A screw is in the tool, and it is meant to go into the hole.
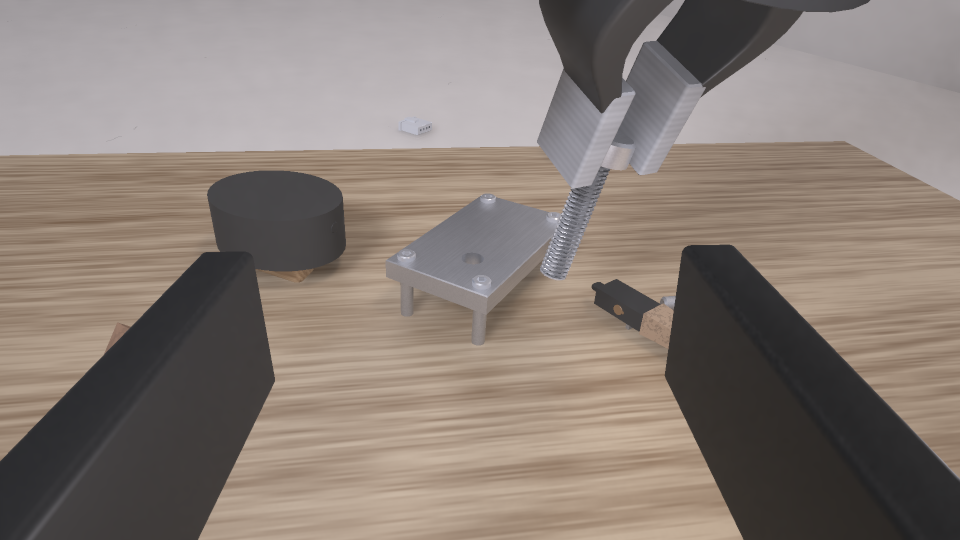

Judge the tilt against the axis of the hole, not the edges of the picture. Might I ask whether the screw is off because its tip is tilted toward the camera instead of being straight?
Yes

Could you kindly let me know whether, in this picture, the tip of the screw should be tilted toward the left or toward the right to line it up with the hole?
The tip should be tilted toward the right.

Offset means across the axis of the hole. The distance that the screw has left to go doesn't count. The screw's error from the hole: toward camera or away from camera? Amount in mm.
Toward camera, 47 mm.

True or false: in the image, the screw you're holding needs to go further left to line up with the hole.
True

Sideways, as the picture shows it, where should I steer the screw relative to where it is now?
Further left
